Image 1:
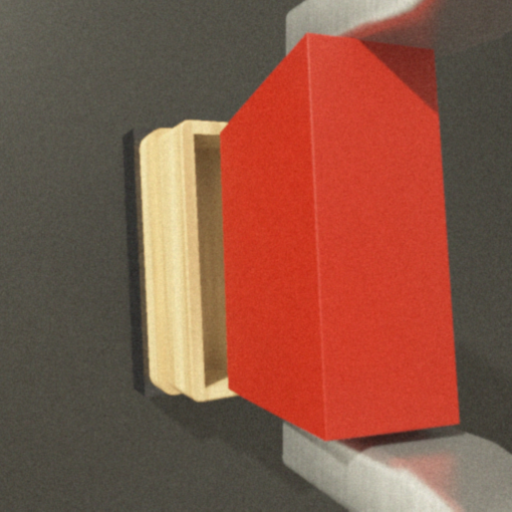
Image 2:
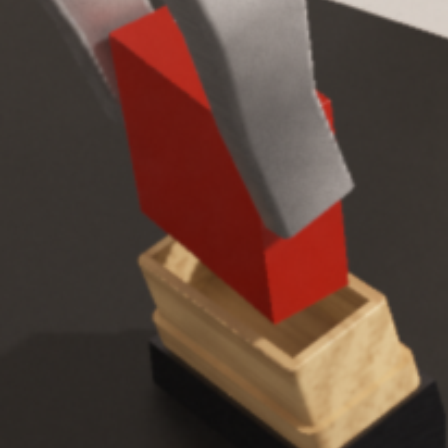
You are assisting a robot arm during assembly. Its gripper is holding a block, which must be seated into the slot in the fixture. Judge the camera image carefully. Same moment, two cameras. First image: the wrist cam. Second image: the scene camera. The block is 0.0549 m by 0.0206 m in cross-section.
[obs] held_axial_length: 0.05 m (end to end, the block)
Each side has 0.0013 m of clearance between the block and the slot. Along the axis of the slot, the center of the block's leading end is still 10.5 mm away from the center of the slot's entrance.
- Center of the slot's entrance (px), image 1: [245, 258]
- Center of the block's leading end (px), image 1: [269, 257]
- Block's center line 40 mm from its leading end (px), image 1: [352, 237]
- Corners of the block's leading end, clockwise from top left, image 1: [219, 132], [307, 137], [318, 380], [227, 389]
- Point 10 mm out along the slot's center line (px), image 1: [264, 257]
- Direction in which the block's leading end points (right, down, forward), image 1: [-0.33, 0.10, 0.94]
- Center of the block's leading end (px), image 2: [242, 247]
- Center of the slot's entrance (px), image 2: [257, 277]
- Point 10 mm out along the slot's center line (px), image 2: [245, 246]
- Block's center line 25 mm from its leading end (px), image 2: [229, 159]
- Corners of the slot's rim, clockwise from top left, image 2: [150, 256], [224, 203], [371, 300], [293, 359]
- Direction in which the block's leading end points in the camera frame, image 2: [0.12, 0.70, 0.70]
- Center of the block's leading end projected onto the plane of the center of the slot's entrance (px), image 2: [254, 280]
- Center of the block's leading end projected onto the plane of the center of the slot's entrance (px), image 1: [249, 257]
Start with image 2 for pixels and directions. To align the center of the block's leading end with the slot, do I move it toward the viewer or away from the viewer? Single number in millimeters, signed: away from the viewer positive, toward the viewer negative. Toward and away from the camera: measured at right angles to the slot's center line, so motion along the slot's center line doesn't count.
0.4
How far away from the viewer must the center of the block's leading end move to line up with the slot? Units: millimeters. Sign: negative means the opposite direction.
0.4
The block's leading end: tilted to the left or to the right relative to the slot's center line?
Left
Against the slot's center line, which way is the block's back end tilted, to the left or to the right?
Right
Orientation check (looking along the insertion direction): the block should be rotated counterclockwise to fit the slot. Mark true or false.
True
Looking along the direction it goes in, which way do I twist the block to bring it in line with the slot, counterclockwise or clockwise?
Twist it 2.2° counterclockwise.
